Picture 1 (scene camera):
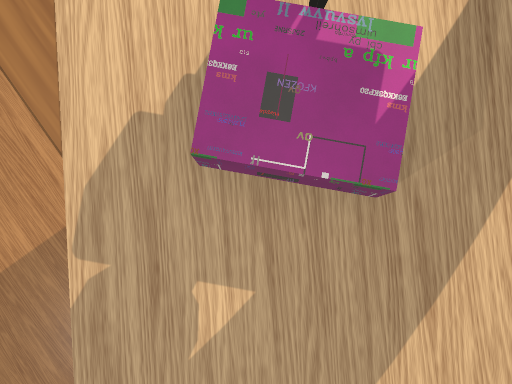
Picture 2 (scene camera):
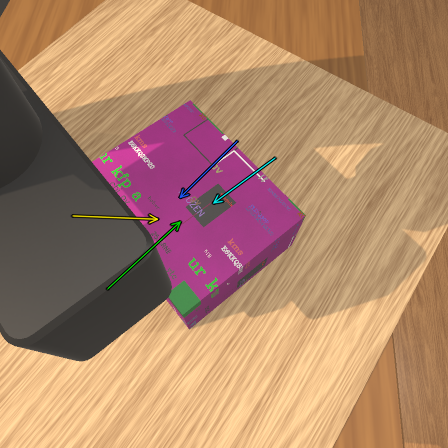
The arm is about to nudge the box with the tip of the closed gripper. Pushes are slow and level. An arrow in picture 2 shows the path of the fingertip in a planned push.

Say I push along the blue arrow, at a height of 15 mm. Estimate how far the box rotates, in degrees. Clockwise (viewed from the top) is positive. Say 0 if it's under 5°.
-12
